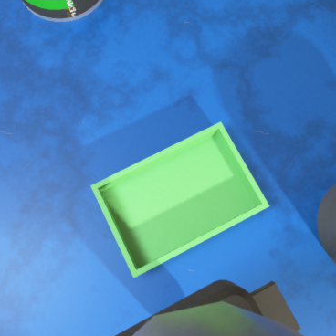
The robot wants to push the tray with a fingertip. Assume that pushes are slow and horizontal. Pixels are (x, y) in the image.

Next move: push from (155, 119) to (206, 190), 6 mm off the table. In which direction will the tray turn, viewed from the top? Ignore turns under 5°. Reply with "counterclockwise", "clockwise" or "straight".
clockwise
